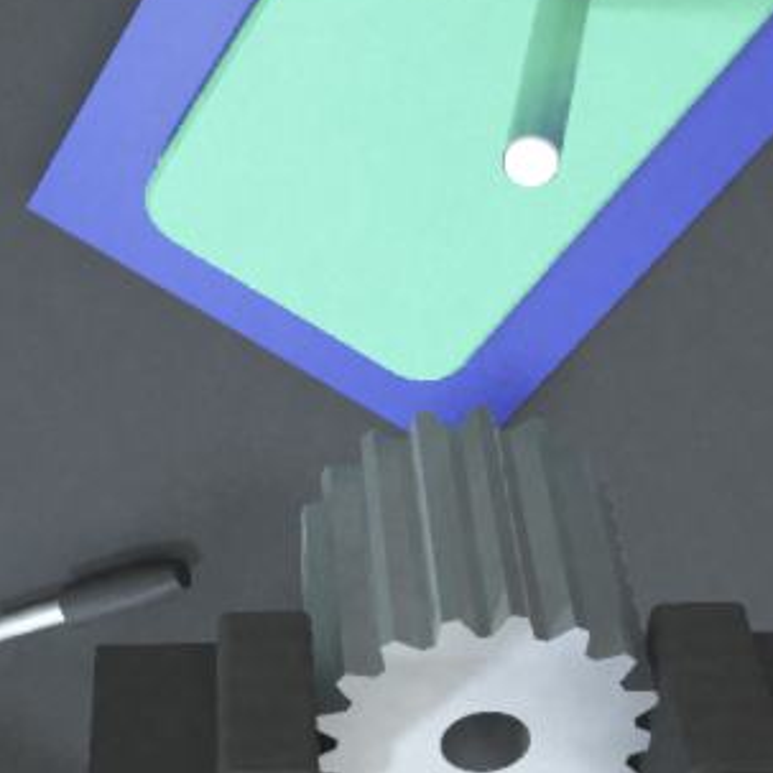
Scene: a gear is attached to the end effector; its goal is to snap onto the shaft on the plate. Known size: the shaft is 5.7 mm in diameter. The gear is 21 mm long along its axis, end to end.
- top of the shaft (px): (530, 163)
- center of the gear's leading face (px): (454, 530)
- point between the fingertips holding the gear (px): (471, 691)
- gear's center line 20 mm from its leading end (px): (482, 726)
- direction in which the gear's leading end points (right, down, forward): [0.00, -0.70, 0.72]
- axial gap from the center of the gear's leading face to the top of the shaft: 60 mm
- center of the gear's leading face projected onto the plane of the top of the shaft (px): (539, 115)
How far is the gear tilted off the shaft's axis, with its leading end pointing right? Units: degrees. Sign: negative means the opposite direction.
-13
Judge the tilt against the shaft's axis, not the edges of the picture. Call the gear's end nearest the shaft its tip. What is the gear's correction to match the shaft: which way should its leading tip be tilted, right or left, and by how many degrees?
Right, 13 degrees
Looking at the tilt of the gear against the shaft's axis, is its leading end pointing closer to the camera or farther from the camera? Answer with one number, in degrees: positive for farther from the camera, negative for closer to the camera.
3
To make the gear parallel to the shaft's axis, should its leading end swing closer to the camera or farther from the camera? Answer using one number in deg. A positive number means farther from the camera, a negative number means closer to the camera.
-3
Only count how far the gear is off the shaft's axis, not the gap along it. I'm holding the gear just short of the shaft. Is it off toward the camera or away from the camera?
It's off toward the camera.
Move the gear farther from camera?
Yes
